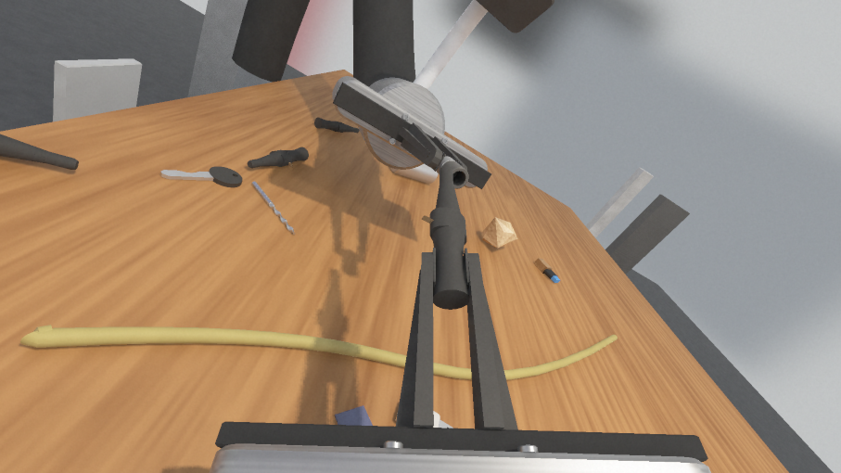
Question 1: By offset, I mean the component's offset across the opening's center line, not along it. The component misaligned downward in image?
No

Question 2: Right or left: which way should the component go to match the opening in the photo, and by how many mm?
Right, 7.6 mm

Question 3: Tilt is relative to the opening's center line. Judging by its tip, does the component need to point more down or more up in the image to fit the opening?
down

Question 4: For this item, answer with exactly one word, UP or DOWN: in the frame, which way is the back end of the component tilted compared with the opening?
DOWN

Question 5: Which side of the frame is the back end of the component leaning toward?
Left
